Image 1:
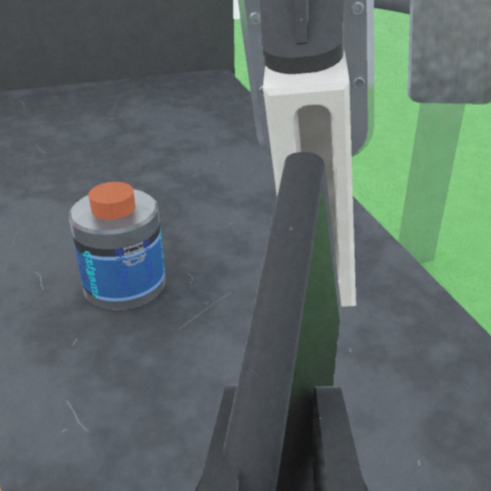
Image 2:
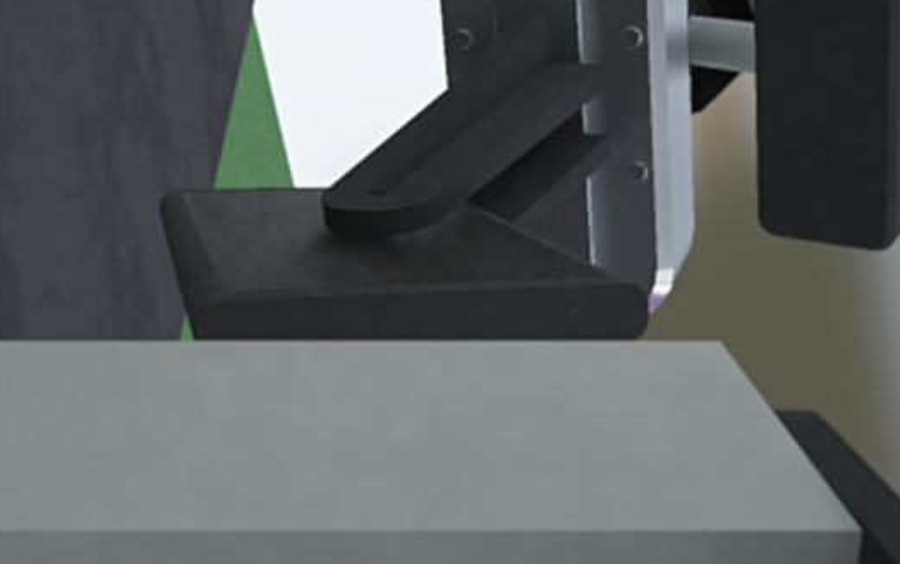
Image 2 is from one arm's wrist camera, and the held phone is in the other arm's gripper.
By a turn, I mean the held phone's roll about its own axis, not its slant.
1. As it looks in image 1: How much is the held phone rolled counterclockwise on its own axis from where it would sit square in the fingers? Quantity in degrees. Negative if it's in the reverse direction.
8
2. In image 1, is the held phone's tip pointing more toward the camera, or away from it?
away
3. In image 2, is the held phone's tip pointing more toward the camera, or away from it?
toward
